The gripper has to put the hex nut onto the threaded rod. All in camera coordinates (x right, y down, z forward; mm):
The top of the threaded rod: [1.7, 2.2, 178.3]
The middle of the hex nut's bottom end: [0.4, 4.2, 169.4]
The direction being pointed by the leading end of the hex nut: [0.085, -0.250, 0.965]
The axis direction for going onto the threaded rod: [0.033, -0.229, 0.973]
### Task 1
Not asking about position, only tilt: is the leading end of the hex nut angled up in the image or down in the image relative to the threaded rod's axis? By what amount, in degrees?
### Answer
Up, 1 degree
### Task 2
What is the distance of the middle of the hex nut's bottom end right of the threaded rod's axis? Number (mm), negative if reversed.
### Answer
-1
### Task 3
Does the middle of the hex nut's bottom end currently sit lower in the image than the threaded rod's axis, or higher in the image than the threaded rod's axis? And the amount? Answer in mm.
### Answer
0 mm
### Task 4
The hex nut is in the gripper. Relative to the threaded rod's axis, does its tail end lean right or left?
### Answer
Left
